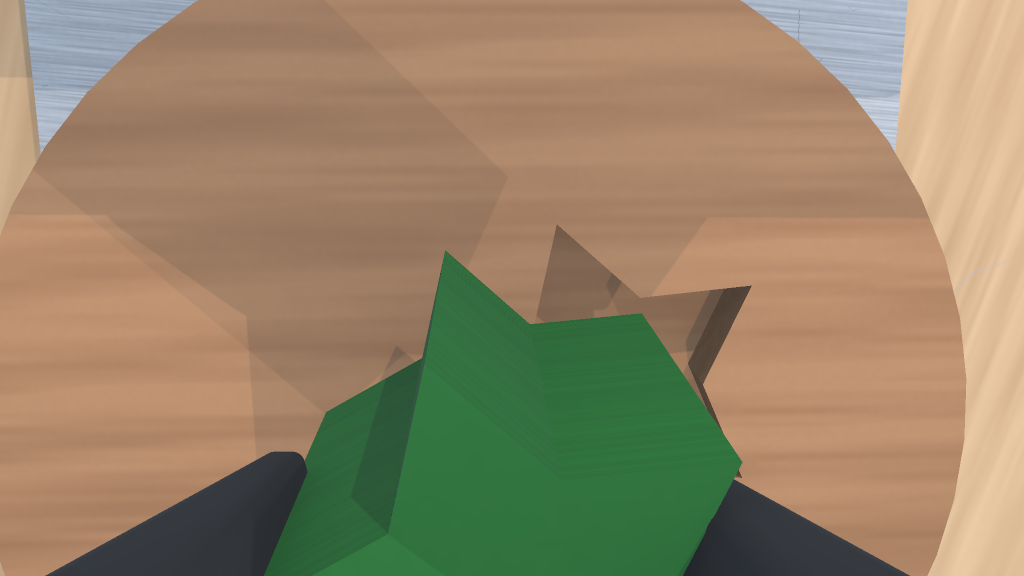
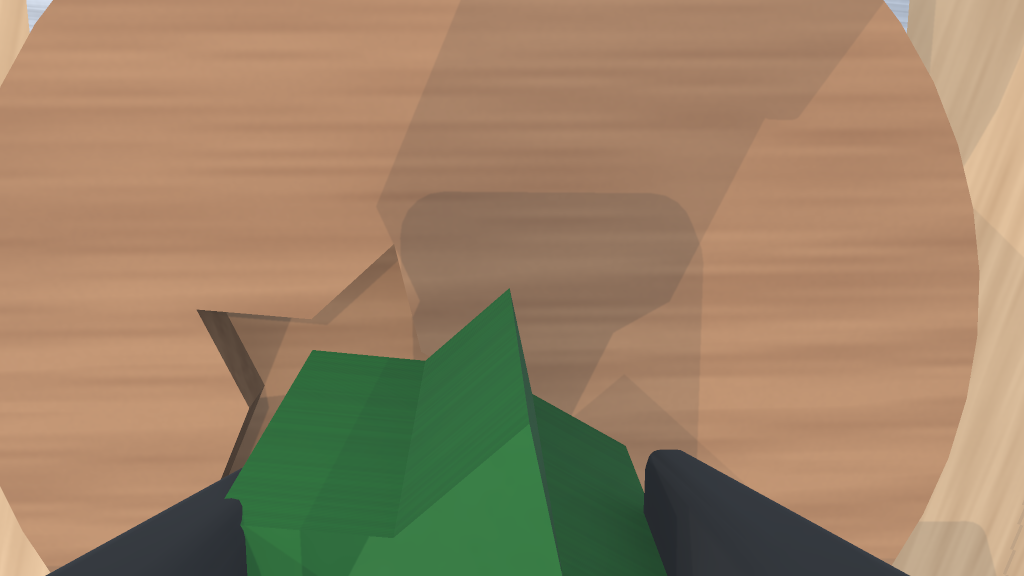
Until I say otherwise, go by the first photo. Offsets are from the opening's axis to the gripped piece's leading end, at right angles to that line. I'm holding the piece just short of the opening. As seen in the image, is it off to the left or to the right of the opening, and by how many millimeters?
To the left, 12 mm
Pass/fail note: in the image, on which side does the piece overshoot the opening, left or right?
Left
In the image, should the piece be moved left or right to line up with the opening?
Right
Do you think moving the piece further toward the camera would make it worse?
Yes
